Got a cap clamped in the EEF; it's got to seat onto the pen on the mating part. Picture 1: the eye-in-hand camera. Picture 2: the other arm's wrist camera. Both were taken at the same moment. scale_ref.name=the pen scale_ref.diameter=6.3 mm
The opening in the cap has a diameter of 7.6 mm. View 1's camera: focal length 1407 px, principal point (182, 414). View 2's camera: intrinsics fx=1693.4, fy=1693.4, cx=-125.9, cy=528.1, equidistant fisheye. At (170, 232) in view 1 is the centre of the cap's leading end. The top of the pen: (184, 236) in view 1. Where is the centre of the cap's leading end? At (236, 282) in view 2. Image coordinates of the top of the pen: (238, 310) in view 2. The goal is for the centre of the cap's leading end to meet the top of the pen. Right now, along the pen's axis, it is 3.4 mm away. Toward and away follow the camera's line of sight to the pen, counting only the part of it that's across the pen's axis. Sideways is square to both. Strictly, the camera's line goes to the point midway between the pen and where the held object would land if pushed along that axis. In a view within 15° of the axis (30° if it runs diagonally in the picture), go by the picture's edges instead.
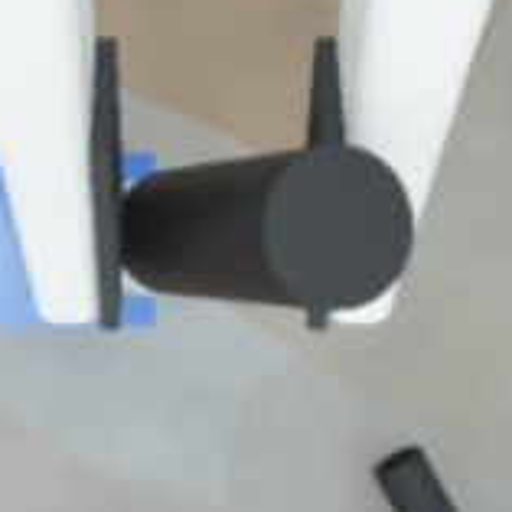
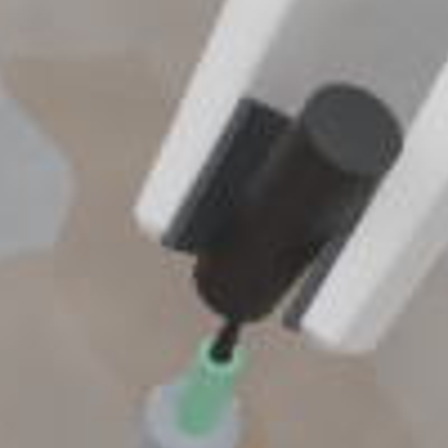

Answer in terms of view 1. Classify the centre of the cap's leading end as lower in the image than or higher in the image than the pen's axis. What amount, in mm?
0.4 mm higher
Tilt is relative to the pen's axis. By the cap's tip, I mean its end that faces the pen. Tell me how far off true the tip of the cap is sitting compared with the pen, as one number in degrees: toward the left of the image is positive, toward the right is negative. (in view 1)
10°
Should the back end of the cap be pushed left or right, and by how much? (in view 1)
Left, 10°
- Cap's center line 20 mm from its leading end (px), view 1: (255, 230)
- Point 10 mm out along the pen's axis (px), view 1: (203, 236)
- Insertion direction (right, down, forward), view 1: [-0.17, -0.12, 0.98]
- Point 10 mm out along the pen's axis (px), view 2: (258, 262)
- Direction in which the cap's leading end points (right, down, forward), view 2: [-0.17, 0.34, 0.93]
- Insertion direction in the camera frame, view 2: [-0.05, 0.46, 0.89]
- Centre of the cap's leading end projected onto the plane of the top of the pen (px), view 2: (229, 299)
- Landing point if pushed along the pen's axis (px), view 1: (165, 232)
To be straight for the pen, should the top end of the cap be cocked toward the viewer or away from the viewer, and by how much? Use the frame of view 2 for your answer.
Away from the viewer, 4°
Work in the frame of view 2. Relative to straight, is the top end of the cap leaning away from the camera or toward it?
It leans 4 degrees toward the camera.
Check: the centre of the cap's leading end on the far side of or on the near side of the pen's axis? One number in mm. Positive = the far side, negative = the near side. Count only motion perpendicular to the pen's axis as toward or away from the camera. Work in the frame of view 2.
+1.0
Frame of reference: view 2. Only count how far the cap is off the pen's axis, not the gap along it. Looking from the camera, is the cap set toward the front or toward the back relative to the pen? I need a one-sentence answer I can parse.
It is set toward the back.
